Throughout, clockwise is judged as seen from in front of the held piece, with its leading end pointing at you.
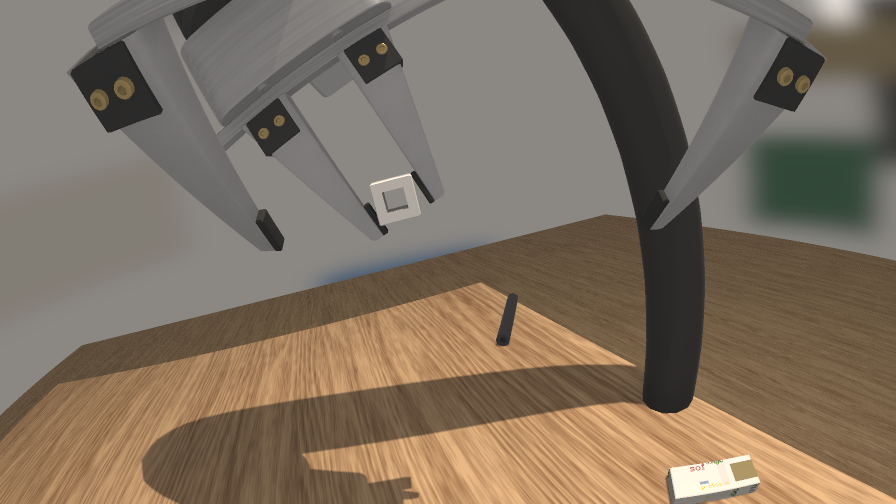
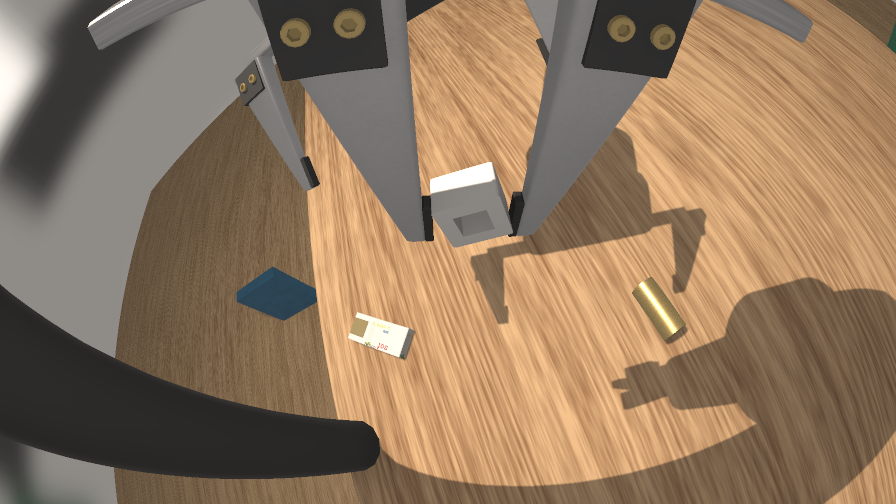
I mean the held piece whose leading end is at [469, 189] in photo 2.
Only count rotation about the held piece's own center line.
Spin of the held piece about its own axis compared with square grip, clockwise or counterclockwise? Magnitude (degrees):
Clockwise, 20 degrees
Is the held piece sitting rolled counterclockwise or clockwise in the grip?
Clockwise
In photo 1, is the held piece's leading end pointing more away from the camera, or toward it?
Toward
